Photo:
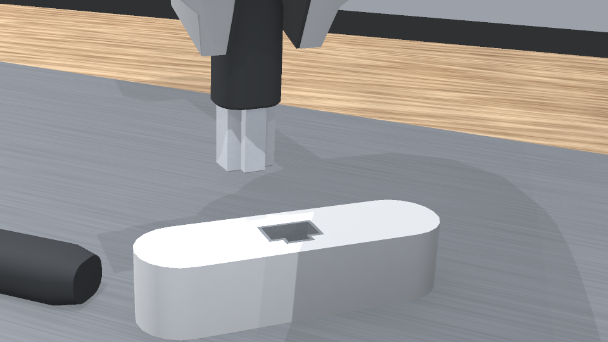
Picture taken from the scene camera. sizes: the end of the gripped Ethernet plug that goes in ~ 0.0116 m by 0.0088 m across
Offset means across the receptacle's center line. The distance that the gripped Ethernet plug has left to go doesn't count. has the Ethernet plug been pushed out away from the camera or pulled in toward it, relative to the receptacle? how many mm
pushed out away from the camera, 2.7 mm
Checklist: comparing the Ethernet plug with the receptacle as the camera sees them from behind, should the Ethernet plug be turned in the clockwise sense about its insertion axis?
Yes
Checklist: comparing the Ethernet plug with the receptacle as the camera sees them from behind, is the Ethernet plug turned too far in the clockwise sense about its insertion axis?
No
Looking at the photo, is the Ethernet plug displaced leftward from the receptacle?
Yes
